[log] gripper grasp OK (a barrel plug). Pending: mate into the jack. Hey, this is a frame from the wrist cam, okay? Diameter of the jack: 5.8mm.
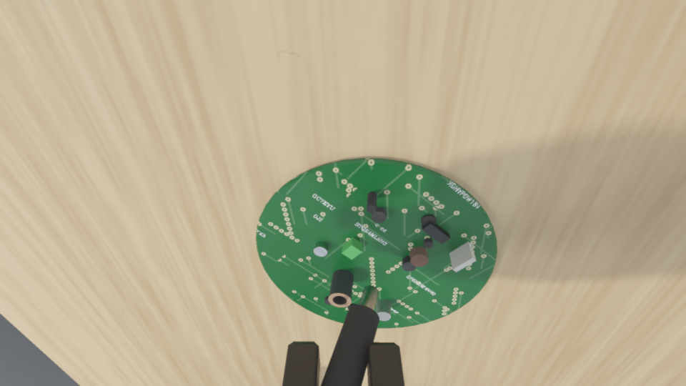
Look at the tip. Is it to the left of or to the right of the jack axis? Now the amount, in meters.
0.0117 m right

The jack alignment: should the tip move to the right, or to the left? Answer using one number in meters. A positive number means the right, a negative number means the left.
-0.0117

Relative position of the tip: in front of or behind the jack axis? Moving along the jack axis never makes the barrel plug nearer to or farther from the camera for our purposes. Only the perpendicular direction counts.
In front

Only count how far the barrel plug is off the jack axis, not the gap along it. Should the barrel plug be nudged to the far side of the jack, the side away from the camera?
Yes

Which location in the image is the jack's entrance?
(339, 300)

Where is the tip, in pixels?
(372, 289)

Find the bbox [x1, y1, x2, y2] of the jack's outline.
[332, 295, 347, 304]

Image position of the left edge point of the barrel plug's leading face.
(367, 287)

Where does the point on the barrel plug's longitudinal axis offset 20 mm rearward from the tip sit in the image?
(355, 339)

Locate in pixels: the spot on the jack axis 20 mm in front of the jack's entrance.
(332, 349)

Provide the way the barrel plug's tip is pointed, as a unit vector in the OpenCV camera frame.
[0.32, -0.57, 0.76]

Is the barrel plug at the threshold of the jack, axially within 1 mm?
No

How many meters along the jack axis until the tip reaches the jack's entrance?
0.0045 m

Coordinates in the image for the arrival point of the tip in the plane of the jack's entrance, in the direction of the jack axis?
(372, 278)
